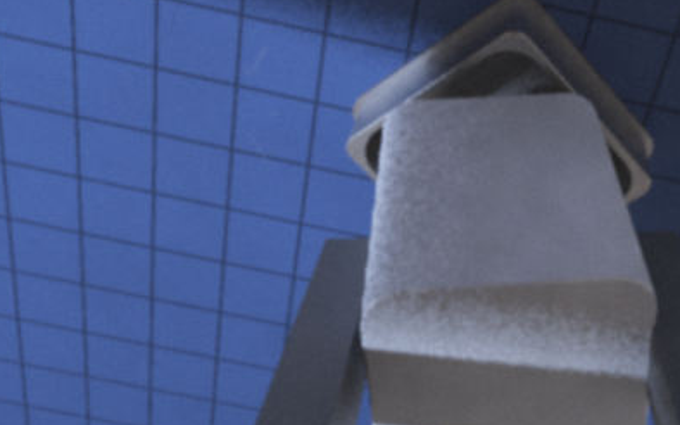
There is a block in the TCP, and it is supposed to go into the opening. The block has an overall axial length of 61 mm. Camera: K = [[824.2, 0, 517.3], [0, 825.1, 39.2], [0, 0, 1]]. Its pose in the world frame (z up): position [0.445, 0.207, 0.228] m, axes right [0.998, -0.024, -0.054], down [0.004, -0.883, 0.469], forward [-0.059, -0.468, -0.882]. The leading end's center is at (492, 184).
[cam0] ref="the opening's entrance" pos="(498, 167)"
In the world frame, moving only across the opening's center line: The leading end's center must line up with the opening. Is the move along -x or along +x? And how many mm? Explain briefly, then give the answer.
Move right ≈ 0.8 mm, along [0.99, -0.14, 0.00]
Move farther from the camera ≈ 0.8 mm, along [-0.14, -0.99, 0.00]
x: 0.8 × 0.99 + 0.8 × -0.14 = 0.7 mm
So: +x, 0.7 mm
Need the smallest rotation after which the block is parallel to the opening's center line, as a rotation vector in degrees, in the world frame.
[2, -8, 0]
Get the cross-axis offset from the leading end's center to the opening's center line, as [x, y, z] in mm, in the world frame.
[0.7, -0.9, 0.0]
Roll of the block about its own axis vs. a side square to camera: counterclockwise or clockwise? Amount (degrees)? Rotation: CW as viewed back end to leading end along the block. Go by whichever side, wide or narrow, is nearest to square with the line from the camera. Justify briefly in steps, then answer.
Across its leading end, its midline runs from (389, 190) to (593, 179)
Square to the camera, that would run from (390, 195) to (593, 174)
So it's rolled about 3° clockwise
So: Clockwise, 3°
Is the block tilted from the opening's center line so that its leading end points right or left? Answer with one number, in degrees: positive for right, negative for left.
-8
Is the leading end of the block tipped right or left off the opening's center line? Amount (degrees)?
Left, 8°
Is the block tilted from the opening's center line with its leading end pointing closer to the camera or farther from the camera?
Farther
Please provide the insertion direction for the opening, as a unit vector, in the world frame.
[0.00, 0.00, -1.00]
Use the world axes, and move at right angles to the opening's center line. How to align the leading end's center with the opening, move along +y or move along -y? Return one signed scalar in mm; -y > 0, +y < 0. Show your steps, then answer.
Move right ≈ 0.8 mm, along [0.99, -0.14, 0.00]
Move farther from the camera ≈ 0.8 mm, along [-0.14, -0.99, 0.00]
y: 0.8 × -0.14 + 0.8 × -0.99 = -0.9 mm
So: 0.9
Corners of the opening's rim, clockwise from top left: (349, 148), (515, 36), (646, 186), (483, 278)
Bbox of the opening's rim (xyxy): [349, 36, 646, 278]
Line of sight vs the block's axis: 36°
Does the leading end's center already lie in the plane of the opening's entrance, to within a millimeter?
No
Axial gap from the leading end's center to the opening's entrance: 8.0 mm
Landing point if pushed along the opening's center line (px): (495, 164)
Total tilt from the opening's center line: 8°
